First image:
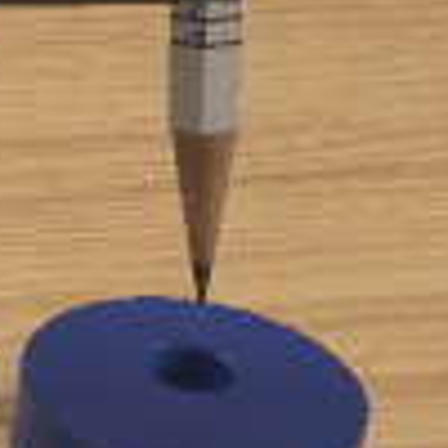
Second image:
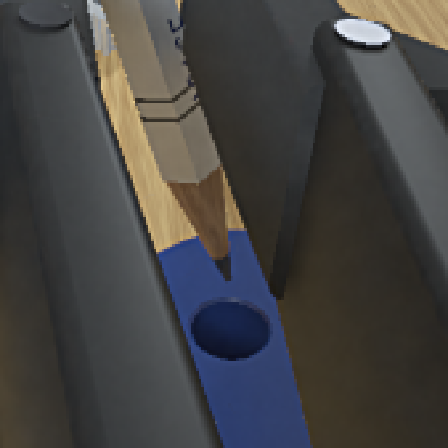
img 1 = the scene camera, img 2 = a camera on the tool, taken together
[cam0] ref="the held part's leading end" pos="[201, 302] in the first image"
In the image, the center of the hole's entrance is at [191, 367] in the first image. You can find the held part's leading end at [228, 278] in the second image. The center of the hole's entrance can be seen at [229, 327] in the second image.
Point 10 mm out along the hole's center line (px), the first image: [203, 302]
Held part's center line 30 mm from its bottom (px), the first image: [205, 82]
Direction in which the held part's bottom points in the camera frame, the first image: [0.05, 0.94, 0.35]
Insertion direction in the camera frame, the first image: [-0.07, 0.86, 0.51]
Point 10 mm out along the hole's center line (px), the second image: [227, 277]
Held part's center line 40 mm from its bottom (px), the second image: [161, 75]
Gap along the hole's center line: 10 mm
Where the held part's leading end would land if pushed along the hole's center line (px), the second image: [230, 329]
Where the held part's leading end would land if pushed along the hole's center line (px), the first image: [189, 367]
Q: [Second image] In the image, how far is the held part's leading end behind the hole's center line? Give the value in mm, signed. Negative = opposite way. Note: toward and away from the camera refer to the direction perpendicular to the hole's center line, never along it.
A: 0
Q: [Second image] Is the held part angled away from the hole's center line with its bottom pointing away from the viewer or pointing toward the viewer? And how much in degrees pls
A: Away, 6°
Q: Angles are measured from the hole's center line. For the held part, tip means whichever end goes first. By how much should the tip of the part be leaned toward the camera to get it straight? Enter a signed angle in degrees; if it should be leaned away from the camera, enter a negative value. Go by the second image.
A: 6°
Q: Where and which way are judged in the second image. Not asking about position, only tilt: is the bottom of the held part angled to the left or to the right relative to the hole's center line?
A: Right
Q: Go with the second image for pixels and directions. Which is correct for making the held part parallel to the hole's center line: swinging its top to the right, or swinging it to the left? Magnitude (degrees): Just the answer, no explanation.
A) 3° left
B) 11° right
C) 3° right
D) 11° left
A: B
